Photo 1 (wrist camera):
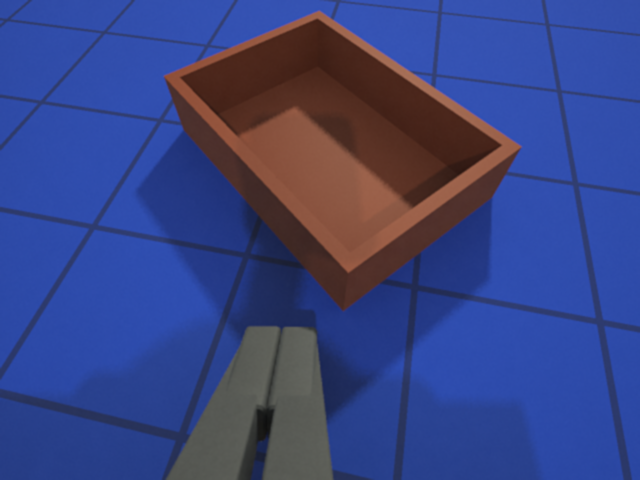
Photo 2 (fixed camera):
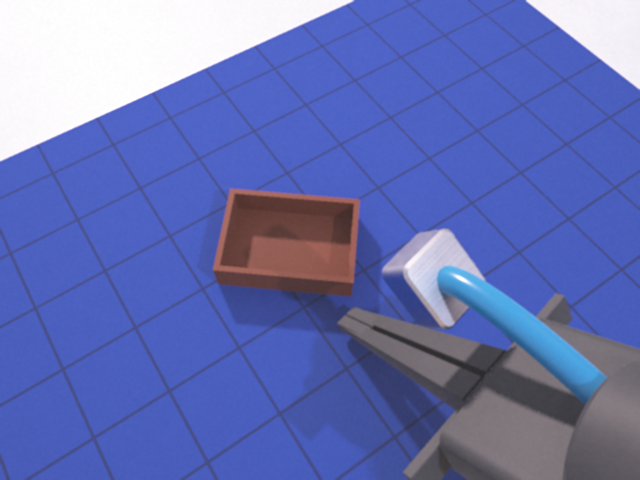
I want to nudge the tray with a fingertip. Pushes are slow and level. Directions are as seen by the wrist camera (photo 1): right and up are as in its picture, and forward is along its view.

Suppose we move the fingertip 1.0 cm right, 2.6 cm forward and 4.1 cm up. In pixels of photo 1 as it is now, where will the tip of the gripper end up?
(319, 194)

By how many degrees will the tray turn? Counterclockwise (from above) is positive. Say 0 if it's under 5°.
18

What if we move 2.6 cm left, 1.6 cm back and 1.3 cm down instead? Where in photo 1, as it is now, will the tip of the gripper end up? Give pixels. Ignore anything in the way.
(154, 419)
